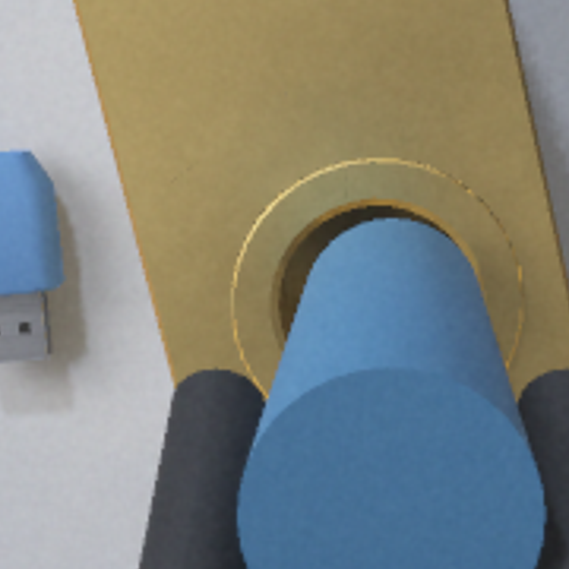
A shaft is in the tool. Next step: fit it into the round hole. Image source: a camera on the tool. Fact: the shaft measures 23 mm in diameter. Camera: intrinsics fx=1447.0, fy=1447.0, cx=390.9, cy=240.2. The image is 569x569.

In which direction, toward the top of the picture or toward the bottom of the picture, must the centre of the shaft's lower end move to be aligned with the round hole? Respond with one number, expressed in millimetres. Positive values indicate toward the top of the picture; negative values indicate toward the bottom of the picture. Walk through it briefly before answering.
Tip at [392, 306], round hole at [378, 305]
Gap along the axis ≈ 5.2 mm
Pushed straight in, it lands at [390, 299]
Its miss has a component of 5.9 px toward the top of the picture
Scale that way ≈ 7.44 px/mm
Offset = 5.9 / 7.44 = 0.8 mm
Final answer: -0.8
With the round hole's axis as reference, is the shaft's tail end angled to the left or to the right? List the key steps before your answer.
Tip at [392, 306]
50 mm back along its center line: [391, 412]
If it were straight, that would be at [419, 411]
The difference has a component of 27.9 px to the left
At about 10.58 px/mm, that's 27.9 / 10.58 = 2.6 mm
Its tail end leans asin(2.6 / 50) = 3° that way, so its tip points to the right
Final answer: left
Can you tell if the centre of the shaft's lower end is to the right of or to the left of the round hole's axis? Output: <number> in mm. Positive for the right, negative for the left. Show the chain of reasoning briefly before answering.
Tip at [392, 306], round hole at [378, 305]
Gap along the axis ≈ 5.2 mm
Pushed straight in, it lands at [390, 299]
Its miss has a component of 12.3 px to the right
Scale that way ≈ 7.57 px/mm
Offset = 12.3 / 7.57 = 1.6 mm
Final answer: 1.6
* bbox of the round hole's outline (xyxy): [279, 207, 476, 401]
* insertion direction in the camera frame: [-0.05, -0.15, 0.99]
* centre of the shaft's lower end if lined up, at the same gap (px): [379, 313]
